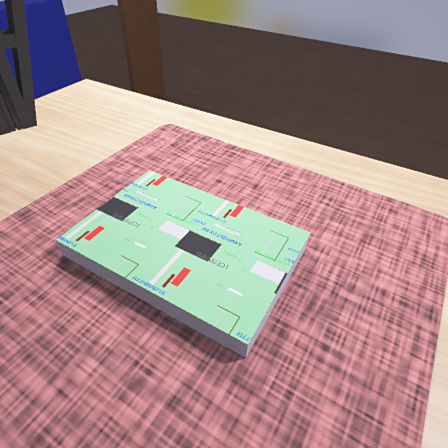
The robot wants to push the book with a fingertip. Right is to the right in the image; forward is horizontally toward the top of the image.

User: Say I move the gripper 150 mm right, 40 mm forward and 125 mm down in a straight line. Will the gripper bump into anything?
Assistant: No.
